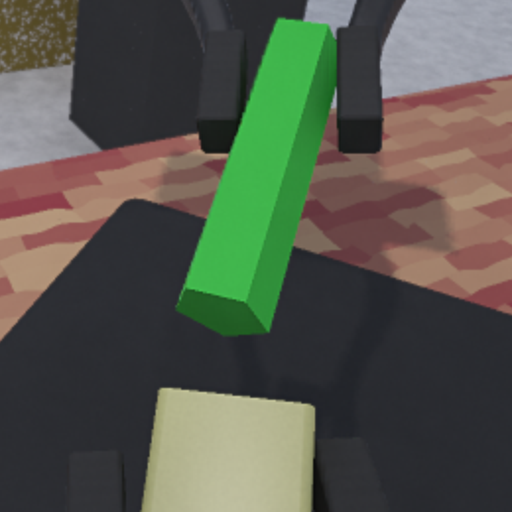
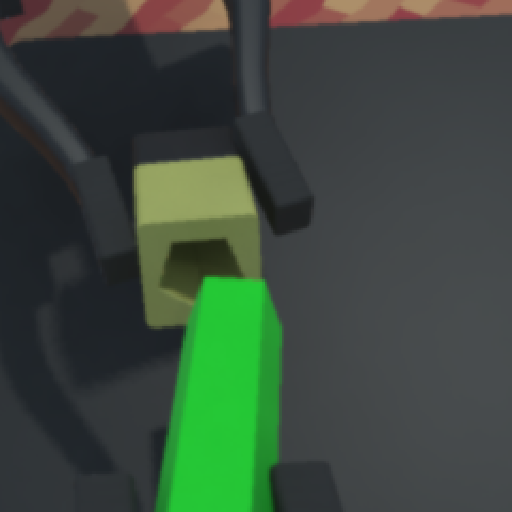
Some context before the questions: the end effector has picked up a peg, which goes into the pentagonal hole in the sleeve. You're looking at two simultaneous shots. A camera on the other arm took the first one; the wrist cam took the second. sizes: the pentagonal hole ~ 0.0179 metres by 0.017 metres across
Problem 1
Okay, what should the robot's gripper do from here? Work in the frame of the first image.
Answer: Tilt the peg's tail end 10° left, pivoting on its tip. Roll it 3° counterclockwise, as seen from its tail end. Shift the peg 4.9 mm right and 2.5 mm away from the camera. Then slide it straight in.
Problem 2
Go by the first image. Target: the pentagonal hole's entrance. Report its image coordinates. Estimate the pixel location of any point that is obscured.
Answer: (237, 423)
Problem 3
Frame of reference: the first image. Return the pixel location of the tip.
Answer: (219, 314)
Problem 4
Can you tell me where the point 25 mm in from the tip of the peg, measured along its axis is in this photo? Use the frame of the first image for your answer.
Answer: (255, 199)
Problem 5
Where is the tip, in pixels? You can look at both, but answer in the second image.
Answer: (234, 312)
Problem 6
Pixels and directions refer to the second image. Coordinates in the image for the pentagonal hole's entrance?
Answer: (201, 272)
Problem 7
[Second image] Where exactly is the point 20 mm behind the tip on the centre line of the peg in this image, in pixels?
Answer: (226, 383)
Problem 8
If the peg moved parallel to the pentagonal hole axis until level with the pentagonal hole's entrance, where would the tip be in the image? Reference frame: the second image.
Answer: (223, 259)
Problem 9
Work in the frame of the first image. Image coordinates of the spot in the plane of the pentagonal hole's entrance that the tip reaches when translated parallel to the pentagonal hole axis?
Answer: (208, 413)
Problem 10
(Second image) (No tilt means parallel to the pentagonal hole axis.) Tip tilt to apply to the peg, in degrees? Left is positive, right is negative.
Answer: +10°
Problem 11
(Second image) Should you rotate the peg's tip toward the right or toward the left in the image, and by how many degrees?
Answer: Toward the left, 10°
